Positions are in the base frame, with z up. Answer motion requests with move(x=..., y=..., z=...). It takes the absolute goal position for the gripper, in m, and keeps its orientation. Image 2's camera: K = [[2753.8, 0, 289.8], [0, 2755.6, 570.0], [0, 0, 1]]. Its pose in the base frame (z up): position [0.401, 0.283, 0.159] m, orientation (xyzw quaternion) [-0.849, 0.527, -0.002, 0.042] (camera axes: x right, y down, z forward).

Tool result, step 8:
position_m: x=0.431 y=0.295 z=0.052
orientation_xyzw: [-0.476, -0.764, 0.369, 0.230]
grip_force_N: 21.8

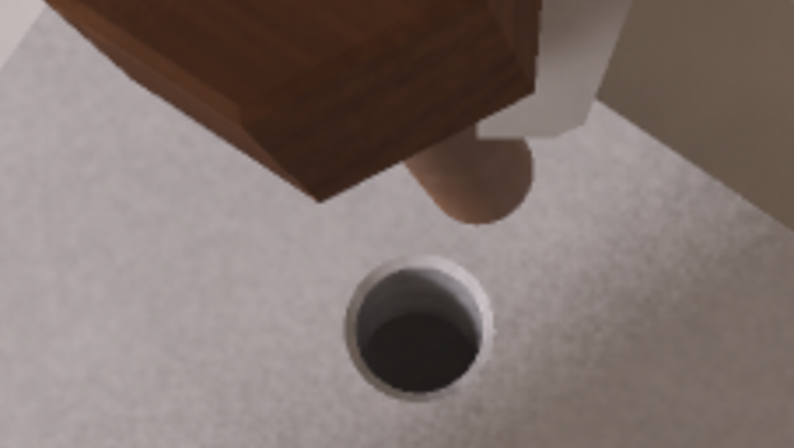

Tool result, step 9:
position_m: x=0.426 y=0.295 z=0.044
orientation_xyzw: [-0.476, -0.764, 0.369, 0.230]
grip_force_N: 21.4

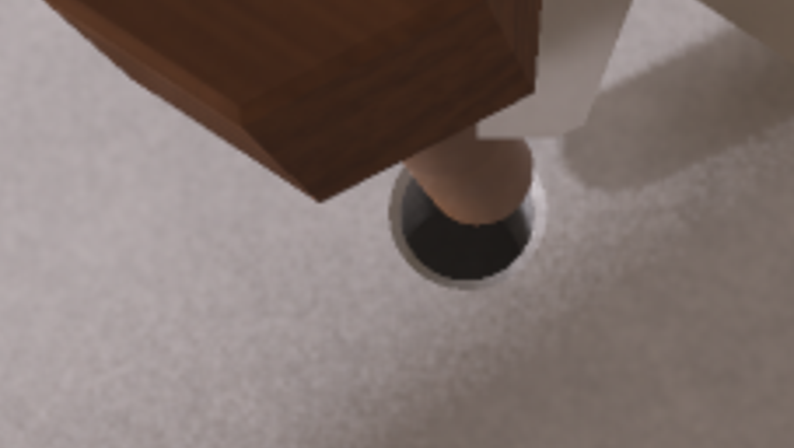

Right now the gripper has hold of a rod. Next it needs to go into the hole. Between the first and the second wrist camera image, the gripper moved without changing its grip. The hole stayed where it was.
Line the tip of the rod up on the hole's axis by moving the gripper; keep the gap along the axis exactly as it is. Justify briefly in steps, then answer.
Now at x=0.426 y=0.295 z=0.044
Move by x=-0.001 y=0.000 z=0.000
x: 0.426 - 0.001 = 0.425
y: 0.295 + 0.000 = 0.295
z: 0.044 + 0.000 = 0.044
So: move(x=0.425, y=0.295, z=0.044)

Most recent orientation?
[-0.476, -0.764, 0.369, 0.230]
